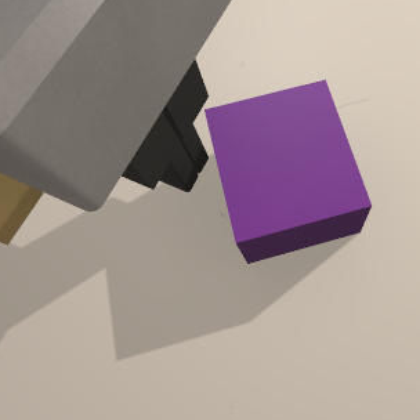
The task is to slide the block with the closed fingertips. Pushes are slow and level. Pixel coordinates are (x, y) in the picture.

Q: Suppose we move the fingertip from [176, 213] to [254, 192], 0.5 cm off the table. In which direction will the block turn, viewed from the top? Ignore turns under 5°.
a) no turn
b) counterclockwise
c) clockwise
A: a
